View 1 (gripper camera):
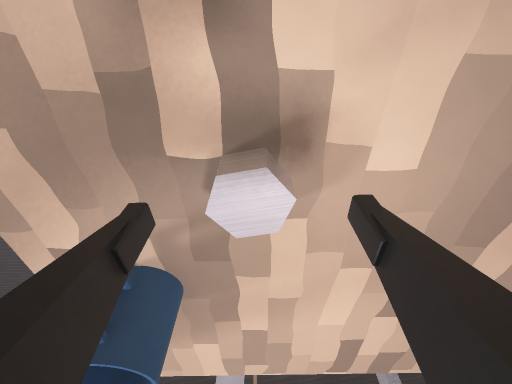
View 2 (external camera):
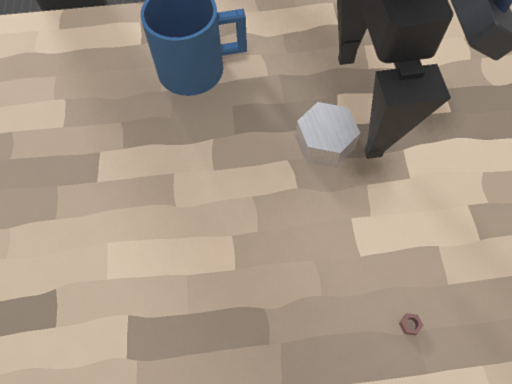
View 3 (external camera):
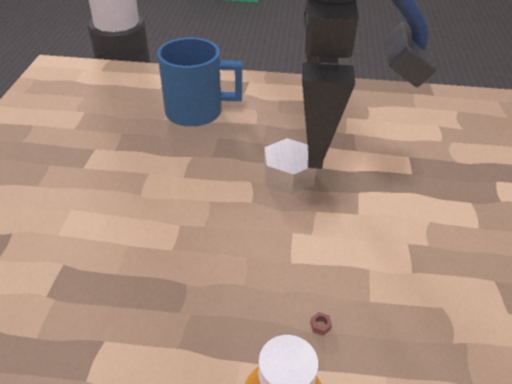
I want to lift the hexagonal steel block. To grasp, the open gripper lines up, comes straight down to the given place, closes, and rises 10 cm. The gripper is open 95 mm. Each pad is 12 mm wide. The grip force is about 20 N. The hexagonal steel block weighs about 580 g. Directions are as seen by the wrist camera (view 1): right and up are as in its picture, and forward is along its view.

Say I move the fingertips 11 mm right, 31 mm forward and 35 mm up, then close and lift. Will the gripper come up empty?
Yes.
